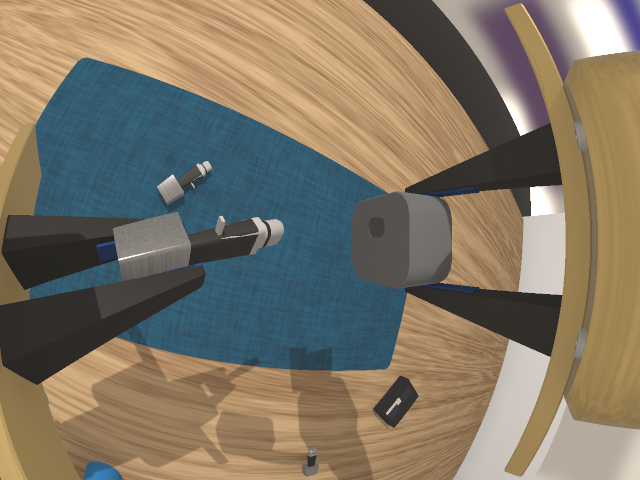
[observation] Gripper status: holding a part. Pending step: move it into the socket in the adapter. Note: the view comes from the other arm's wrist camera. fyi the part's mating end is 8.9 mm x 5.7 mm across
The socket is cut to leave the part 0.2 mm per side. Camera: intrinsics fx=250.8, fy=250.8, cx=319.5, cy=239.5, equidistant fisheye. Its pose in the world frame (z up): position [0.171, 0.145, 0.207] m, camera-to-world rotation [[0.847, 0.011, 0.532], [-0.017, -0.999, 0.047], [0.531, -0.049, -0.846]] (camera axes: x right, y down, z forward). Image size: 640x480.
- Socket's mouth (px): (376, 227)
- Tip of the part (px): (276, 231)
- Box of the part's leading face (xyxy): [270, 220, 283, 242]
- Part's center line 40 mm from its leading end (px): (144, 260)
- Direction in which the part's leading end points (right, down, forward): [0.67, -0.18, 0.72]
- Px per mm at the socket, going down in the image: 3.3
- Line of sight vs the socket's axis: 58 degrees
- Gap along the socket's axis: 27.7 mm
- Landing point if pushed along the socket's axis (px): (357, 232)
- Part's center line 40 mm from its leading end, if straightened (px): (149, 231)
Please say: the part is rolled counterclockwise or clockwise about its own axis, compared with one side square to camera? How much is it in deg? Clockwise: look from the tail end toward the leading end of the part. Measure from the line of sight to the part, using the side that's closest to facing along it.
Counterclockwise, 36 degrees
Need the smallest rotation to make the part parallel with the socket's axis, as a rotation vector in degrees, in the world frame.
[3, -27, -12]
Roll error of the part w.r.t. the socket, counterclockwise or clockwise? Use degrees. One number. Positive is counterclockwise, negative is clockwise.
39
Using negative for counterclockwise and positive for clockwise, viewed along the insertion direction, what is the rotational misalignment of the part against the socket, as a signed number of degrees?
-39°
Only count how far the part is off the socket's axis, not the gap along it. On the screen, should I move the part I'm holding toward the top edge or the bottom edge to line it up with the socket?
top
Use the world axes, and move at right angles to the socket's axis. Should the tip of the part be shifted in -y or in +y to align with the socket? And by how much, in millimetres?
+y, 0.7 mm
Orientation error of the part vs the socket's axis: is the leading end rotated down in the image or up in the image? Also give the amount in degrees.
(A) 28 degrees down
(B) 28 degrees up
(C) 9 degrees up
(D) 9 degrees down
C
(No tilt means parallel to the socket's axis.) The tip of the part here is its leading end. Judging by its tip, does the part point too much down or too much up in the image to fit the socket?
up
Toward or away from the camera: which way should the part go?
Toward the camera
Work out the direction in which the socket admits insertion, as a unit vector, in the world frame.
[0.98, 0.00, 0.22]
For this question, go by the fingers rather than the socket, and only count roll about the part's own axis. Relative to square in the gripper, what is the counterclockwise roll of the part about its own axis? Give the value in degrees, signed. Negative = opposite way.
0
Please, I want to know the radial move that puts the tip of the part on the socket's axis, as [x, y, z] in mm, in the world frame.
[-2.6, 0.7, 11.5]
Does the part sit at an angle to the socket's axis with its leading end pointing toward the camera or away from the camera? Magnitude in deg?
Away, 28 degrees
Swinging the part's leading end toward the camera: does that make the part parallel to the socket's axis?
Yes
